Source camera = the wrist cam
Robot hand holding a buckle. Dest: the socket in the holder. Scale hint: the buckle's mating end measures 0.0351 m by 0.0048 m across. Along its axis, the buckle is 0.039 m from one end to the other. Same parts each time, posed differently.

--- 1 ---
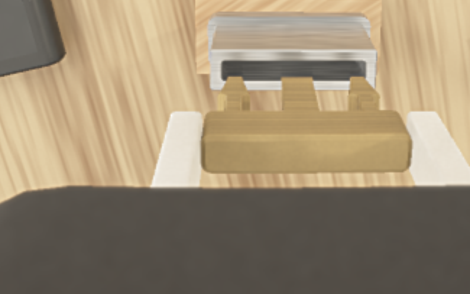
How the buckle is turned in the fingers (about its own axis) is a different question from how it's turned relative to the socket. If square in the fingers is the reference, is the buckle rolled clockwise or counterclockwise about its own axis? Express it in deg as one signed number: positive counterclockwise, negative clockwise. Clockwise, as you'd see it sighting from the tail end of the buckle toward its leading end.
0
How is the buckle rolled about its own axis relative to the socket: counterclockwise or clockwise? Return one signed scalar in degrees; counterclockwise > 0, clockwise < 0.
0
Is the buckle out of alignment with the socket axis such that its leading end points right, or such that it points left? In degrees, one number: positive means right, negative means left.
0
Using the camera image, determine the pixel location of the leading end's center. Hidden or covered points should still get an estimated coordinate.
(296, 86)

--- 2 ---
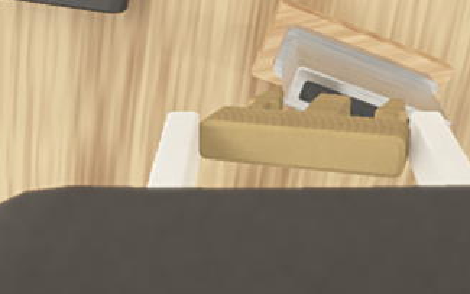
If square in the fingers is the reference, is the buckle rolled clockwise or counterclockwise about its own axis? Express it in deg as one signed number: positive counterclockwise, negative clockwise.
-1
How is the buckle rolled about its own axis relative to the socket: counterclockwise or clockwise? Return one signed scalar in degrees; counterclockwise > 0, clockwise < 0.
21
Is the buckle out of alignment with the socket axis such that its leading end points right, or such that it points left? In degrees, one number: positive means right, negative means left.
12
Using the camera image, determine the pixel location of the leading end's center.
(335, 104)

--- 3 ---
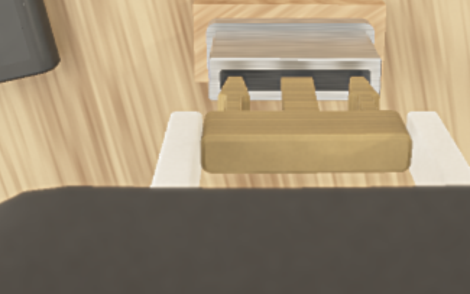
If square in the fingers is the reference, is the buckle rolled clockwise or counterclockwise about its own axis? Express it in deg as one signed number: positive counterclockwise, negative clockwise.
0
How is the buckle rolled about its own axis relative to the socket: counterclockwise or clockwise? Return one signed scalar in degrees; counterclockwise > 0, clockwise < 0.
0
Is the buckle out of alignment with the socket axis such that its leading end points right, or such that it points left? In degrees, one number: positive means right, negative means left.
0
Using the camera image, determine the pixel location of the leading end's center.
(296, 86)

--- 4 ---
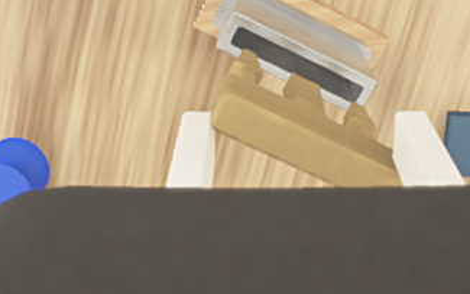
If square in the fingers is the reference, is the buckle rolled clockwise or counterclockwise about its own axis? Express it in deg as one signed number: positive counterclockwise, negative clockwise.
-27
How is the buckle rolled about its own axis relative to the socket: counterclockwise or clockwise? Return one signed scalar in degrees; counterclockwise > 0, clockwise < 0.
0
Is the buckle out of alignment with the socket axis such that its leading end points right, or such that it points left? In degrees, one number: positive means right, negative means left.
0
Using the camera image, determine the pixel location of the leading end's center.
(300, 87)

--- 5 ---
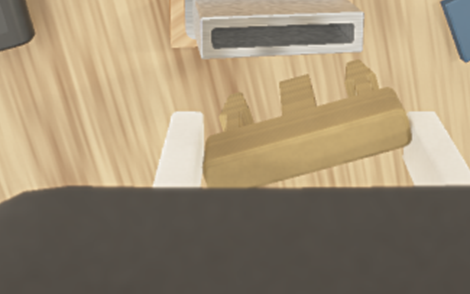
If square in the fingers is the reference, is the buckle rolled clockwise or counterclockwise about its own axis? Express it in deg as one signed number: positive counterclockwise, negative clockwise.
16
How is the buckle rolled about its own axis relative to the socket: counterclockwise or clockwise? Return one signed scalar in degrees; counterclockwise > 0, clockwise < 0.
16
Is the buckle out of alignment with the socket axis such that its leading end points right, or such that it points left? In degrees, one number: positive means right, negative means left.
9
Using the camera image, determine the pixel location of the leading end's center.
(296, 86)

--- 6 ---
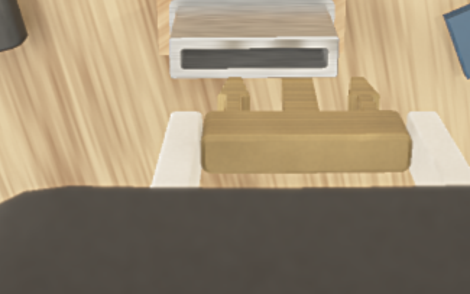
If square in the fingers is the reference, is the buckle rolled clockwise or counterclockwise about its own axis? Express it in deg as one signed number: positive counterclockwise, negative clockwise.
0
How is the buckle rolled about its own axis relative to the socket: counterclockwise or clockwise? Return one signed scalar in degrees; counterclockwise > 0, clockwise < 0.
0
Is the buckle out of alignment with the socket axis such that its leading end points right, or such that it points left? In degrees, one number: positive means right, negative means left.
1
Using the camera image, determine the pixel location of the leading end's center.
(296, 86)

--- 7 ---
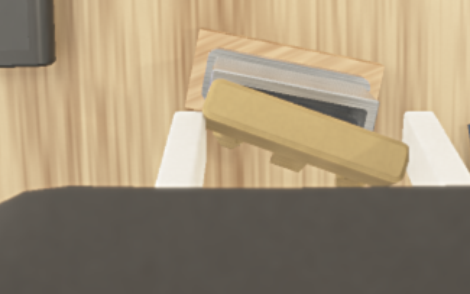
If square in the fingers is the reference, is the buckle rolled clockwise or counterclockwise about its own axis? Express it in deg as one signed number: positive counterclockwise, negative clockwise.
-19
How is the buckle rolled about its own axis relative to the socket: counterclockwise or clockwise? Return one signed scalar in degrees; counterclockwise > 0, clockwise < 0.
-9
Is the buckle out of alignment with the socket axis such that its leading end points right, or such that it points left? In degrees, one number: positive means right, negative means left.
-2
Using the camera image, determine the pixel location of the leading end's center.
(286, 158)

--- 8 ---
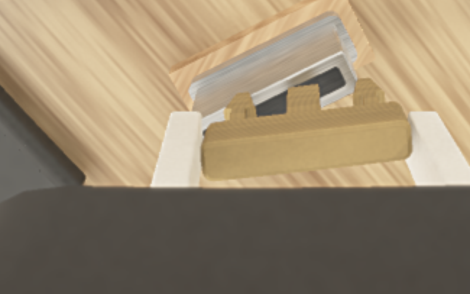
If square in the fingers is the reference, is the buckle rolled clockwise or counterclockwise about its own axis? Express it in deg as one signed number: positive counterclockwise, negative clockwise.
8
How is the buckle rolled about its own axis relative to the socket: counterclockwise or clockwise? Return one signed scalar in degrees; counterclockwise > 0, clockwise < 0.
-20
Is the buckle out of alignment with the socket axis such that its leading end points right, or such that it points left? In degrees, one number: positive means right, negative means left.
2
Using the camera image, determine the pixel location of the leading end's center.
(304, 95)
